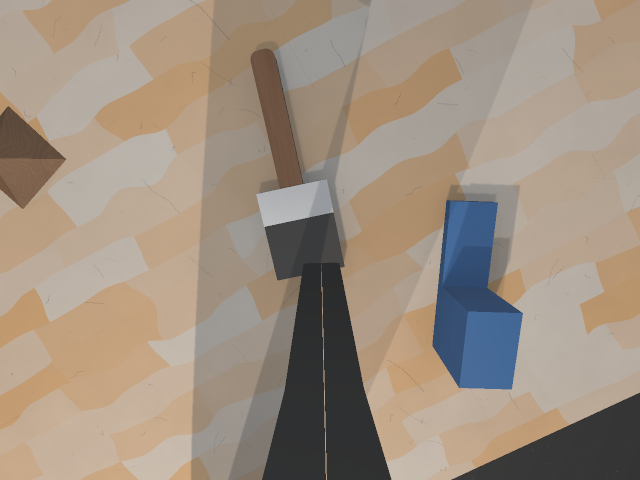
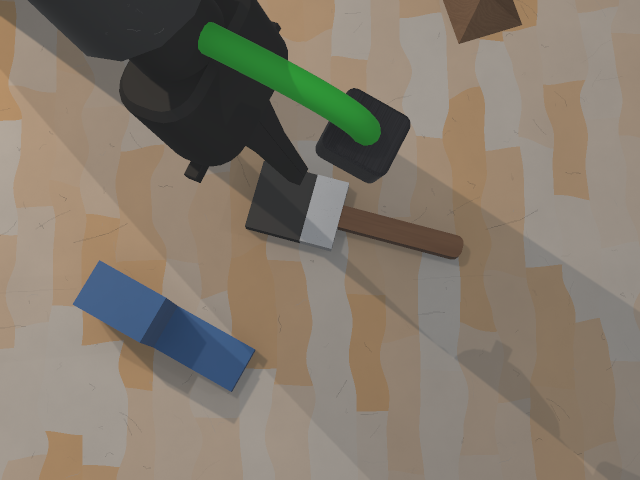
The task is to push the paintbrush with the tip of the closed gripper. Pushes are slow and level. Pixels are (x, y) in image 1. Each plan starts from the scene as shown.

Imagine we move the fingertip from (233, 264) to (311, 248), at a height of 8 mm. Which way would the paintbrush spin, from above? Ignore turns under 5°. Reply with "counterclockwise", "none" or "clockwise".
counterclockwise

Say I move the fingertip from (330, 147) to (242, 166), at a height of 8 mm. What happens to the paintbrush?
It slides, and turns counterclockwise by about 35° (seen from above).

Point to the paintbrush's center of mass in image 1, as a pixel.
(293, 192)

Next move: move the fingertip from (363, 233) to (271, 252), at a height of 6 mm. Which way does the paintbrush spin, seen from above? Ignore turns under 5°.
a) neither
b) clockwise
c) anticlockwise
b

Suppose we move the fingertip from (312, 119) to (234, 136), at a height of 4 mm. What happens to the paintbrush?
It slides, and turns counterclockwise by about 30° (seen from above).

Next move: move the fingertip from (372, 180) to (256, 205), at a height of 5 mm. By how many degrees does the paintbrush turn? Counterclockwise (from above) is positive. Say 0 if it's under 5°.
-33

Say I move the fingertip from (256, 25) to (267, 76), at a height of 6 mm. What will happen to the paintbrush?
It slides along with almost no turn.

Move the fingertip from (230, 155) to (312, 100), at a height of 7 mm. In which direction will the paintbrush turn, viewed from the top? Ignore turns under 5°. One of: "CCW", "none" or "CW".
CW

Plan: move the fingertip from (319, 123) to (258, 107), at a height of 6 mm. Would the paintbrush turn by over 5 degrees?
Yes.

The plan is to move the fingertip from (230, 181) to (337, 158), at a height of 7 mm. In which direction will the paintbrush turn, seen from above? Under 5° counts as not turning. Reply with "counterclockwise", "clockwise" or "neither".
clockwise

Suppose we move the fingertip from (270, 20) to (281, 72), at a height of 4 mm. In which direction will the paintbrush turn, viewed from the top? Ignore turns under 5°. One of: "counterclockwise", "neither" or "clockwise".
neither

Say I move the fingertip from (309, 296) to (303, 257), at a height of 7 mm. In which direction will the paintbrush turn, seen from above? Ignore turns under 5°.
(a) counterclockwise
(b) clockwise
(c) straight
c

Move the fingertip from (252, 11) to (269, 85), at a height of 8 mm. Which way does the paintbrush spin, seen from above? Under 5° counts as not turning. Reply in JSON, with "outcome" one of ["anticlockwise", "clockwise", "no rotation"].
{"outcome": "no rotation"}

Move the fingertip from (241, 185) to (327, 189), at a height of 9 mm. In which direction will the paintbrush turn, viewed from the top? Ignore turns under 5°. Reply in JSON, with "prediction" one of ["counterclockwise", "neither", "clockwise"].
{"prediction": "clockwise"}
